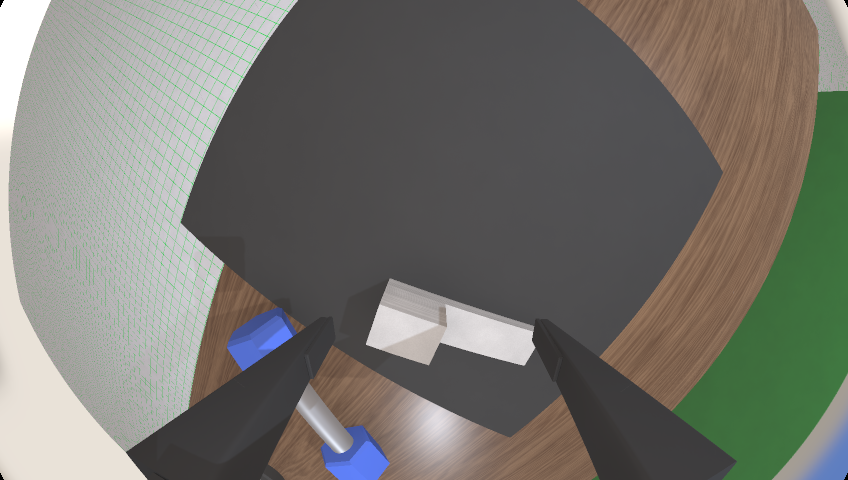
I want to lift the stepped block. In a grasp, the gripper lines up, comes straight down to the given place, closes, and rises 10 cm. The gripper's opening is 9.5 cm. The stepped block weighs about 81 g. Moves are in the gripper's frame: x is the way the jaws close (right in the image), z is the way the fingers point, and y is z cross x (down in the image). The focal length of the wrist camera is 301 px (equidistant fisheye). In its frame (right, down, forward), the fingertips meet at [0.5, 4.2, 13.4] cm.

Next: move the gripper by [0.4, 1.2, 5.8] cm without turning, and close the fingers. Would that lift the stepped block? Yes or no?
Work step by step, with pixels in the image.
Open fingertips: [368, 300] and [511, 301]
Their height above the table: 2.7 cm
Way in: clear.
The fingers overlap it by 1.7 cm from their tips.
They meet a corner or a slope.
That's too steep for friction to hold.
Answer: No

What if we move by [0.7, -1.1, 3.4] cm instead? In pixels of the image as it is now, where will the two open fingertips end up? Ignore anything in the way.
[362, 280] and [530, 281]

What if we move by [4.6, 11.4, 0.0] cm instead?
[429, 468] and [563, 456]

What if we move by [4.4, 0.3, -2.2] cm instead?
[424, 365] and [629, 349]

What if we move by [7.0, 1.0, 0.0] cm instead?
[480, 348] and [641, 333]

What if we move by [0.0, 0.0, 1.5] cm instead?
[343, 313] and [525, 314]

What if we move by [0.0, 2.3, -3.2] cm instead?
[321, 406] and [543, 409]

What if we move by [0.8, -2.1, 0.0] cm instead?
[346, 289] and [556, 289]

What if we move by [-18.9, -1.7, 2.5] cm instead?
[136, 262] and [212, 269]
